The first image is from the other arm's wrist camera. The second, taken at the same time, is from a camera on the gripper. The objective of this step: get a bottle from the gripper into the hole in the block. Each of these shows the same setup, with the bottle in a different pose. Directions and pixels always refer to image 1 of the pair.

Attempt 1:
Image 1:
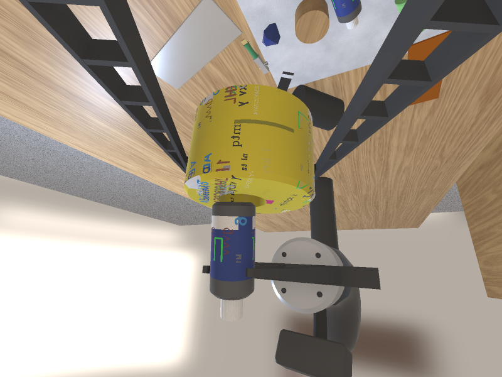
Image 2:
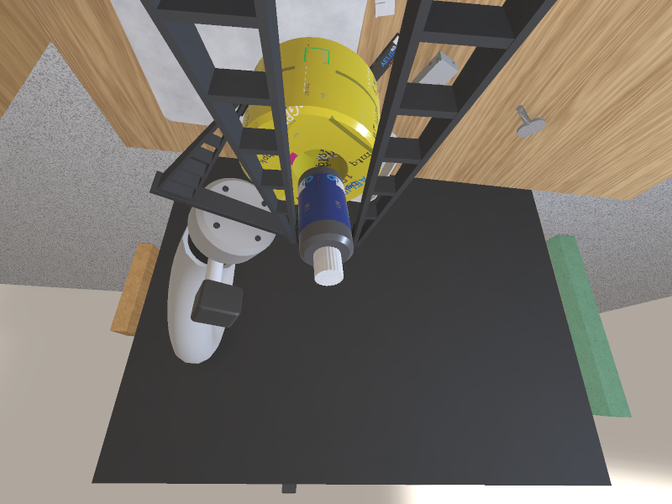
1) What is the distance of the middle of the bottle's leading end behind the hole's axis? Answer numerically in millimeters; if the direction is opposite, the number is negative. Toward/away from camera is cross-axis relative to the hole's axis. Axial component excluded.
-6.2
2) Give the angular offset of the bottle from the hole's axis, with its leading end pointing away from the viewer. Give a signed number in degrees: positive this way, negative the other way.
-14
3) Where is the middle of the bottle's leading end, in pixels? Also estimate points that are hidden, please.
(234, 202)
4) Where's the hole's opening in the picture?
(242, 201)
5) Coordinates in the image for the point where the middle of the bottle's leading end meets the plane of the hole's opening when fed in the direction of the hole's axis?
(234, 197)
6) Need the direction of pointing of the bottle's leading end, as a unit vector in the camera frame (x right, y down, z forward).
[0.02, -1.00, 0.08]

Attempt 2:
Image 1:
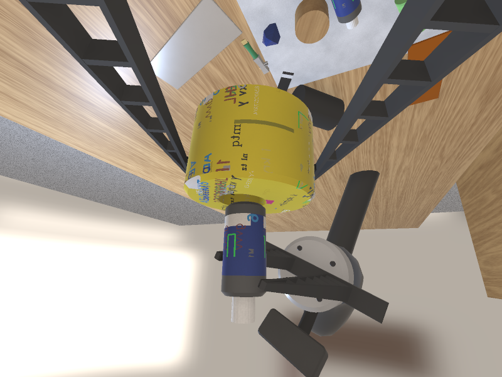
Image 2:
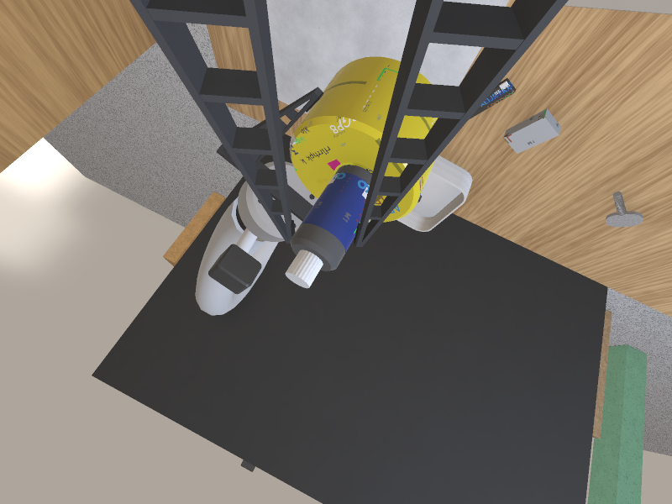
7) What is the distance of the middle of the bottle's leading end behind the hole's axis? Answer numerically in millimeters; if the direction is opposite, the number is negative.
+4.4
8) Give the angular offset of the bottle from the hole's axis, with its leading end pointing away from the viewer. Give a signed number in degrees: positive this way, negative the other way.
+2
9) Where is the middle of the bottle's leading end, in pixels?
(245, 206)
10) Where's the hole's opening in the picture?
(242, 201)
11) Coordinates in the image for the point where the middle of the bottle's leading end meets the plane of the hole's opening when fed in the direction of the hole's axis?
(245, 203)
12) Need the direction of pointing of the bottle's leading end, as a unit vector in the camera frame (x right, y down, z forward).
[0.01, -0.93, 0.36]

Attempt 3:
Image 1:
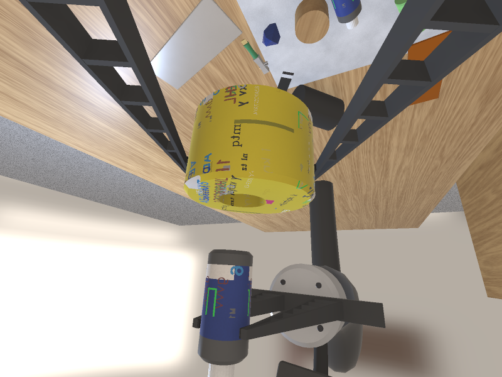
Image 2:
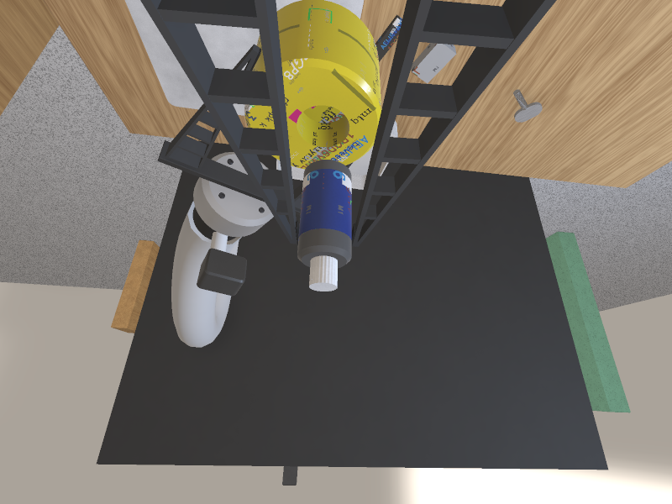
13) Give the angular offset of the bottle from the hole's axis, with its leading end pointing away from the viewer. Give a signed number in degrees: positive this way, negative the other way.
0
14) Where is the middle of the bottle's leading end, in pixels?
(231, 251)
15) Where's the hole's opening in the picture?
(242, 201)
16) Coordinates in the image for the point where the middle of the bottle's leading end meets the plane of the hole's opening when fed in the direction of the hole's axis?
(235, 200)
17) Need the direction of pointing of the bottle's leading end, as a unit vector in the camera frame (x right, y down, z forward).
[0.06, -0.94, 0.33]

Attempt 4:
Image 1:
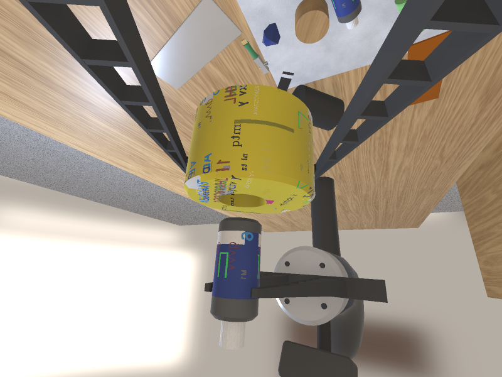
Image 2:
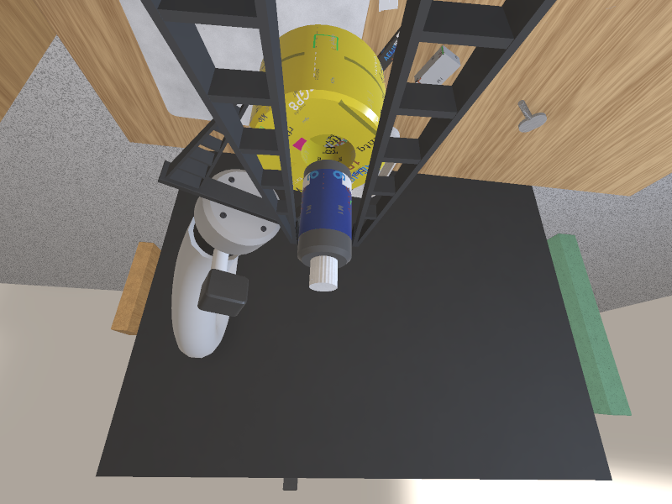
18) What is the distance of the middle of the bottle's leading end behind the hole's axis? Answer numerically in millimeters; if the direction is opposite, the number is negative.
0.0
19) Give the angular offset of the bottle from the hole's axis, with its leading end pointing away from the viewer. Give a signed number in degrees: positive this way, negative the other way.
0
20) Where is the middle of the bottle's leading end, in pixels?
(240, 221)
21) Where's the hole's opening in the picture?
(242, 201)
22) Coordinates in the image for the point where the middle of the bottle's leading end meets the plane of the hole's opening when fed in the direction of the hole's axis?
(242, 201)
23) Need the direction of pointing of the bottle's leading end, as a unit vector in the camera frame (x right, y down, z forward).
[0.06, -0.94, 0.33]

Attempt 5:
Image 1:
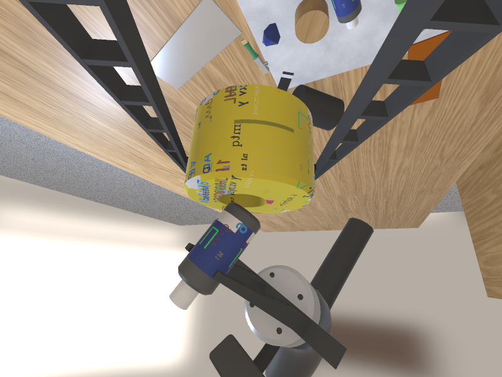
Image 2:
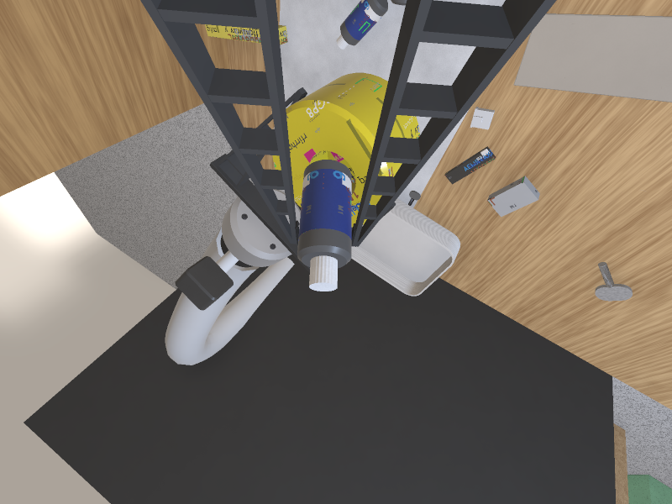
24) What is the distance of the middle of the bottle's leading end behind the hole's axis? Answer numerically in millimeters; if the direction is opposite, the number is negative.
+4.6
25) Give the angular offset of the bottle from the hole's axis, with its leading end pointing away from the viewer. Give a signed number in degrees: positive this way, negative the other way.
-4
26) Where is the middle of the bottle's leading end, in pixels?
(246, 212)
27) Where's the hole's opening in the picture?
(242, 201)
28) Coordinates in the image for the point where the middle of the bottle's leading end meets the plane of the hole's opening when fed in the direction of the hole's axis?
(247, 203)
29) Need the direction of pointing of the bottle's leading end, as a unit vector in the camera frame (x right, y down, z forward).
[0.60, -0.77, 0.23]

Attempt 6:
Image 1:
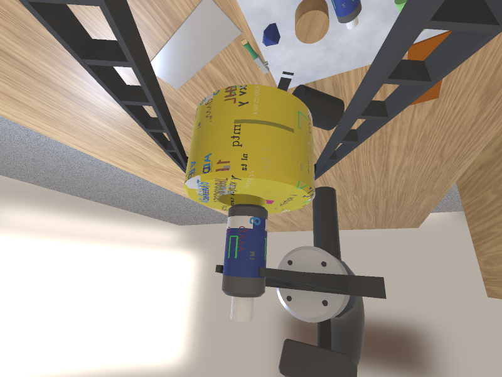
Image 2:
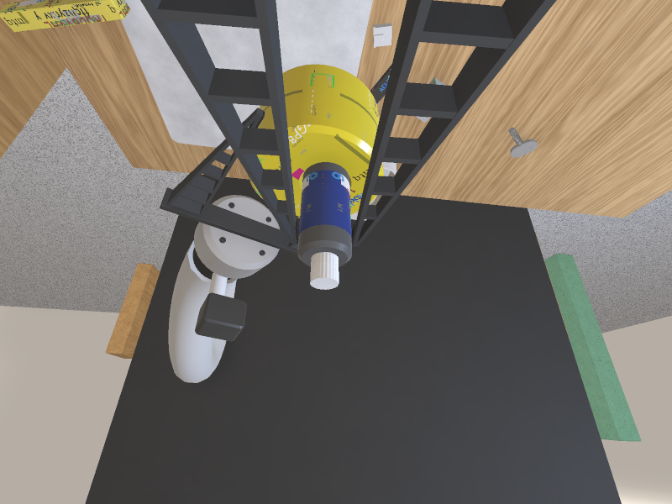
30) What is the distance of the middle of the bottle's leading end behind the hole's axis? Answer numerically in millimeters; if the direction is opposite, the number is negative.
+6.6
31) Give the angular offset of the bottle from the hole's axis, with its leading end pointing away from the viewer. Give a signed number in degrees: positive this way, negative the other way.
-2
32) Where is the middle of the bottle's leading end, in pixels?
(248, 207)
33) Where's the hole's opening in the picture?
(242, 201)
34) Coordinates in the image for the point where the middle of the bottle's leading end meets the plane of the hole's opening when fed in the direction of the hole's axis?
(248, 204)
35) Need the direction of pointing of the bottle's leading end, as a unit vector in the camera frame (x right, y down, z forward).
[0.06, -0.96, 0.29]
